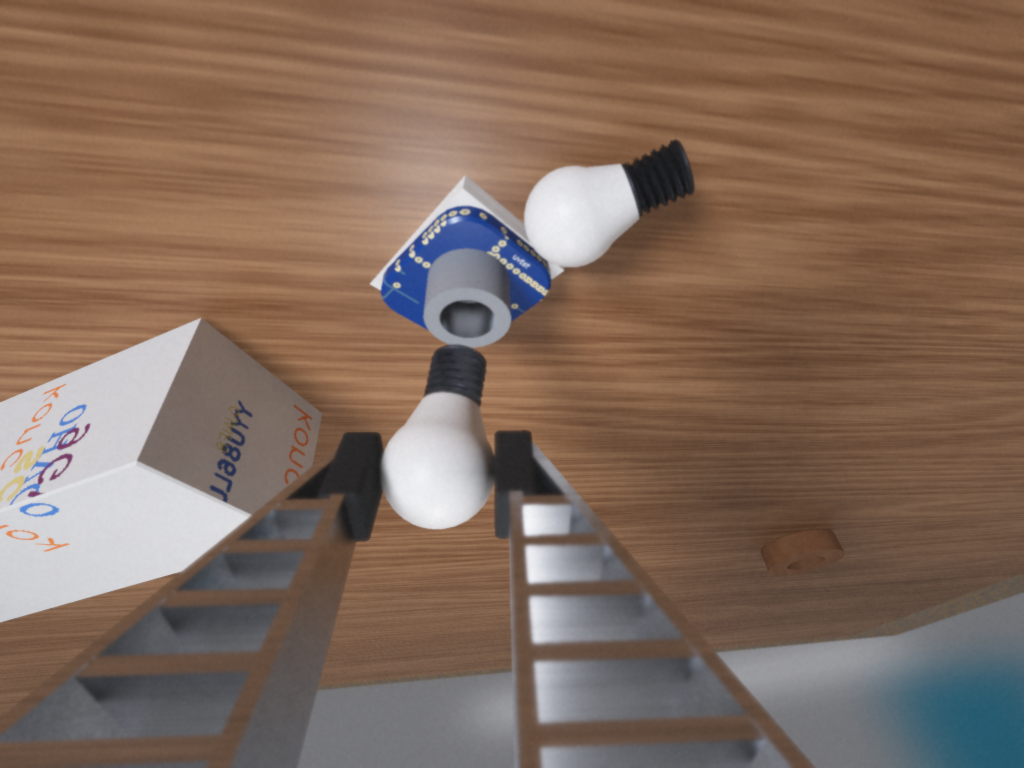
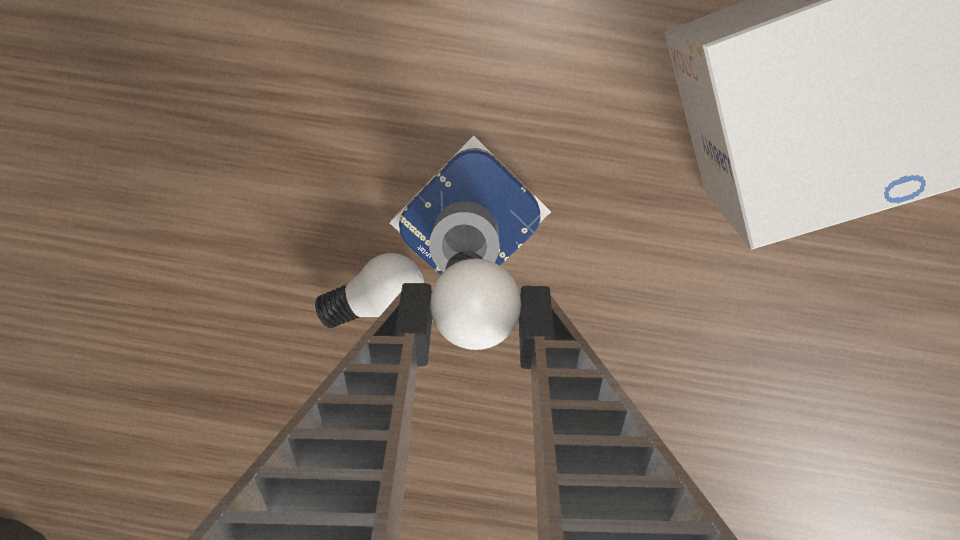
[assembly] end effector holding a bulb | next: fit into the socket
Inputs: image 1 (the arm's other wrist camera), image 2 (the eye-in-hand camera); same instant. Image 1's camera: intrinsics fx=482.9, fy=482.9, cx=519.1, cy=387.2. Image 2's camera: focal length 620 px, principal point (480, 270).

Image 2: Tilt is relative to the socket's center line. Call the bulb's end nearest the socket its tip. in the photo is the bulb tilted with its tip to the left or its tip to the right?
left
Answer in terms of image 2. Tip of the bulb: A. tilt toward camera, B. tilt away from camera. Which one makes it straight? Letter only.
A
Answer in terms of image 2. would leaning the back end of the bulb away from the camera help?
yes
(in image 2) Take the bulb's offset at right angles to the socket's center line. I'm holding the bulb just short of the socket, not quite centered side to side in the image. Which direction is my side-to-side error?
Rightward.
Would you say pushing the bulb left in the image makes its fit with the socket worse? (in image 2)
No
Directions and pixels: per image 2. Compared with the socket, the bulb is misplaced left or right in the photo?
Right
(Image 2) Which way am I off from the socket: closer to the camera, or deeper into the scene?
Deeper into the scene.
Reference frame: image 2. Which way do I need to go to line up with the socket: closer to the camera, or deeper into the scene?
Closer to the camera.
